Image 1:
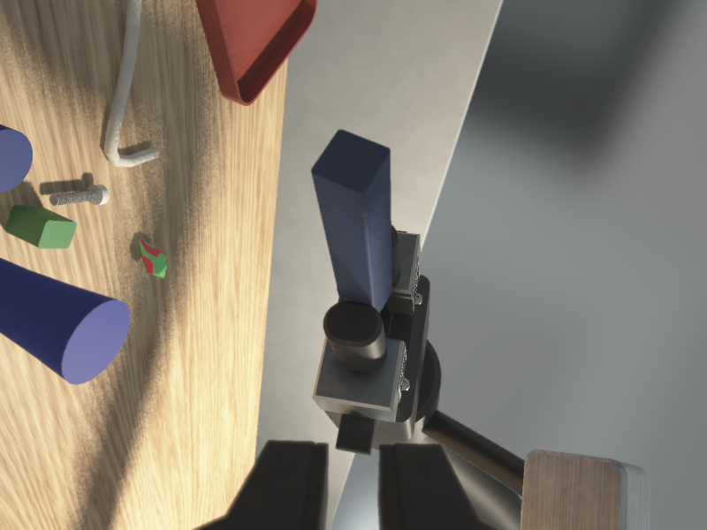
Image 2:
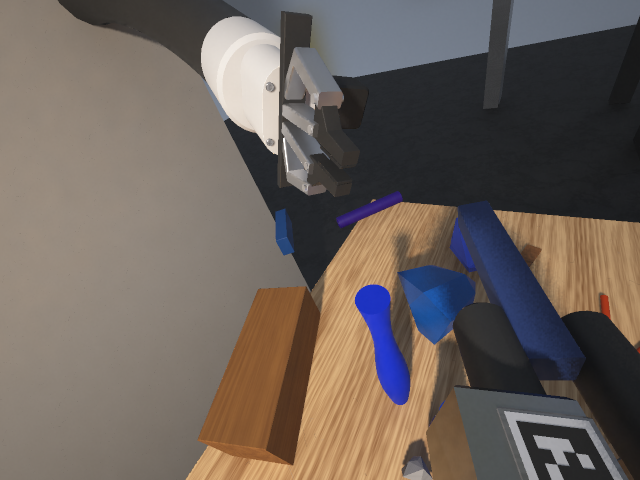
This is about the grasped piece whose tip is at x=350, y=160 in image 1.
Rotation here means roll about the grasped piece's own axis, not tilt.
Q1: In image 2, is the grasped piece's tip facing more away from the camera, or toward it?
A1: Away
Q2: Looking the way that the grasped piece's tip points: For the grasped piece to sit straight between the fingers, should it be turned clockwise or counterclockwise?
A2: Clockwise
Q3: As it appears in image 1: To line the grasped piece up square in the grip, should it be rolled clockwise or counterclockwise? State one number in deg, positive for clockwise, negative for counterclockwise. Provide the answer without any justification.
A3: -18
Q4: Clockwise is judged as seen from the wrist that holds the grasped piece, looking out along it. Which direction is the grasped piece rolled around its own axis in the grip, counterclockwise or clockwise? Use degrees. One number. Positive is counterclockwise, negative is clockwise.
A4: +18
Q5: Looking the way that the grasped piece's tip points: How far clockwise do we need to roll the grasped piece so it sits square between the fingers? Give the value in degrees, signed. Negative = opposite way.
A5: +18
